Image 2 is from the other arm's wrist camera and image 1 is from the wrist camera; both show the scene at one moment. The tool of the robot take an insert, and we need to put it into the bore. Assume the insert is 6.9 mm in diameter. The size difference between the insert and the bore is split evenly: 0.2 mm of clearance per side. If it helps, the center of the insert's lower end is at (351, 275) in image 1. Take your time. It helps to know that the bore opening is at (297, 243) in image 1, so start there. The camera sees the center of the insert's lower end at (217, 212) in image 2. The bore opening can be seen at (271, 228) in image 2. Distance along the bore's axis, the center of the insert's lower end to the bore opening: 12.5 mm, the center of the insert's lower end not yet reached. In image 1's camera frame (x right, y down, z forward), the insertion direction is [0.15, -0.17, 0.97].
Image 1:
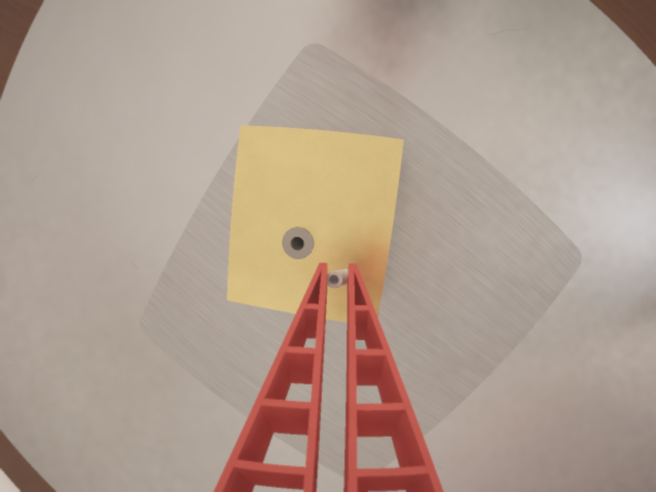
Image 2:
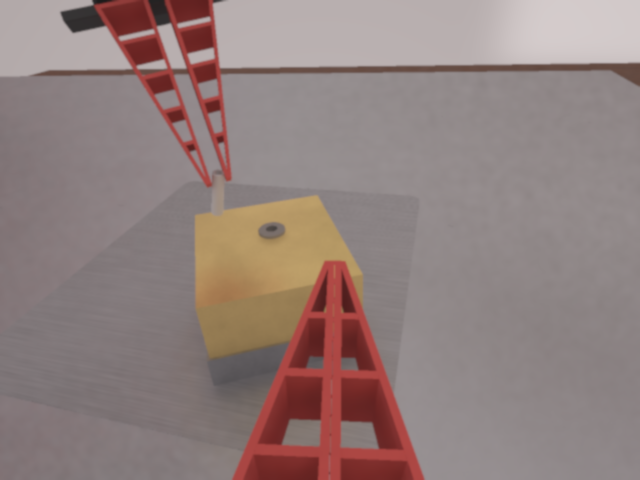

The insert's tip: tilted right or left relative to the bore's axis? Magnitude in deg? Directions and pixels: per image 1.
10° right
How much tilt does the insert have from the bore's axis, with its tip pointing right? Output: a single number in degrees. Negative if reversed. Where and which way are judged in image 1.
10
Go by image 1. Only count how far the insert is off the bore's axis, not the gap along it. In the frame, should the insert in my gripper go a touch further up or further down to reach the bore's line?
up
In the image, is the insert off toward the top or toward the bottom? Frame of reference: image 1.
Bottom
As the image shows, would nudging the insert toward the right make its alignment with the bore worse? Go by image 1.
Yes
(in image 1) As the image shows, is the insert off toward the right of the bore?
Yes
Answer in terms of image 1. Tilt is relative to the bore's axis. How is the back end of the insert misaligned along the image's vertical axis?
Tilted up
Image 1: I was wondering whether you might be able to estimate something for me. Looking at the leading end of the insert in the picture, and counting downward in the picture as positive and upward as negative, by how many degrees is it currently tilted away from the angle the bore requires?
+11°
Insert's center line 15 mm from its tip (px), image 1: (343, 277)
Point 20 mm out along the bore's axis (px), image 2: (267, 200)
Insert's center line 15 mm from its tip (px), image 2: (218, 192)
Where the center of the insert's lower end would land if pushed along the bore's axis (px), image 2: (221, 229)
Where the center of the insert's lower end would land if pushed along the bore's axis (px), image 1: (353, 269)
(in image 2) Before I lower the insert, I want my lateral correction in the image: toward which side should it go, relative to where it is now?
The right.
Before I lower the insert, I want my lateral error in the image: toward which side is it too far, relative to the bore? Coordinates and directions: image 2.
The left.
